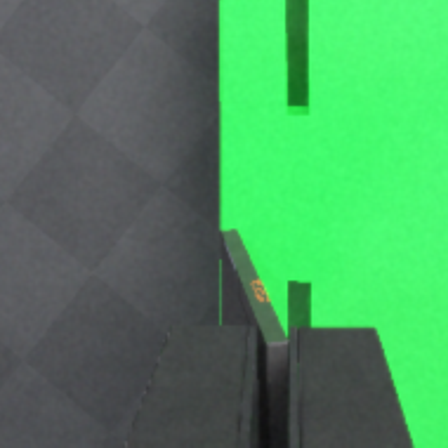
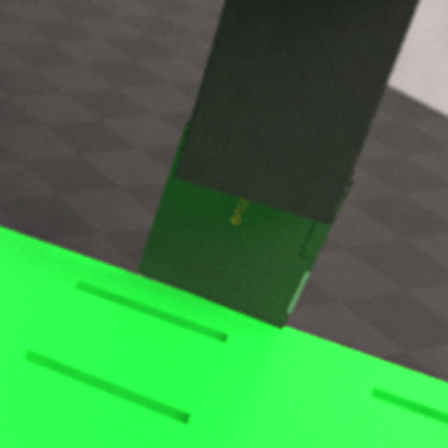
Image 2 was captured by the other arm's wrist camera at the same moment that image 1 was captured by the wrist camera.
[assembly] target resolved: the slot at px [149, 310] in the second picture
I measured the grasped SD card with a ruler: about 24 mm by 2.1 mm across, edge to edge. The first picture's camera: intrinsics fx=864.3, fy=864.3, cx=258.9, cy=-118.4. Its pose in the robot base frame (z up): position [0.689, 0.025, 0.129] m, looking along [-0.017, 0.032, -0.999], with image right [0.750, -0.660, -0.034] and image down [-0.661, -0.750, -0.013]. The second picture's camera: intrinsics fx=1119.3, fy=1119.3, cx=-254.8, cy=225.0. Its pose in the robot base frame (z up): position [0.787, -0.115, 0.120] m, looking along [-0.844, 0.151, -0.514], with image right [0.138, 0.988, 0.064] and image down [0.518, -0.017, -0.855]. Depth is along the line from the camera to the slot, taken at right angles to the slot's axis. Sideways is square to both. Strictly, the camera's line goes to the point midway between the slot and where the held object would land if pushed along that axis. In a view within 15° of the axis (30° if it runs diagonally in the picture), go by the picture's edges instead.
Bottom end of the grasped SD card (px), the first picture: (229, 326)
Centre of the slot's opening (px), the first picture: (299, 379)
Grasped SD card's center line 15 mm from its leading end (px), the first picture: (249, 385)
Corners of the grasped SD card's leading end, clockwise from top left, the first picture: (220, 229), (236, 228), (238, 424), (222, 425)
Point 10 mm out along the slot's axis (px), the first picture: (300, 428)
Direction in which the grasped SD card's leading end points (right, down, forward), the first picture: [-0.18, 0.07, 0.98]
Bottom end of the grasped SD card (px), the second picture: (208, 297)
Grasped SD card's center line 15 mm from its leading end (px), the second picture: (235, 231)
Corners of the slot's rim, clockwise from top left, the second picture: (79, 280), (230, 334), (225, 343), (73, 288)
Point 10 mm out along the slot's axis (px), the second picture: (165, 259)
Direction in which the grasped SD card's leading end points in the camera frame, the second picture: [0.00, 0.73, 0.68]
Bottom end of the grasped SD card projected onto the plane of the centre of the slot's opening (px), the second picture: (207, 302)
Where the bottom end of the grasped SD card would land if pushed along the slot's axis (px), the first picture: (230, 322)

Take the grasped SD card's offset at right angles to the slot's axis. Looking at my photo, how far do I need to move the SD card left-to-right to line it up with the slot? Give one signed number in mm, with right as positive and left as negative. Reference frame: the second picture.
-8 mm

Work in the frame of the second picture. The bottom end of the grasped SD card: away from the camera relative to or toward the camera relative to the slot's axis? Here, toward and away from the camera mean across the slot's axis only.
Away

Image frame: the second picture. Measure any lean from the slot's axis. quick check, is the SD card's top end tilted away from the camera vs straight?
no

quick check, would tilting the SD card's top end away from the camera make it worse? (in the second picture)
no
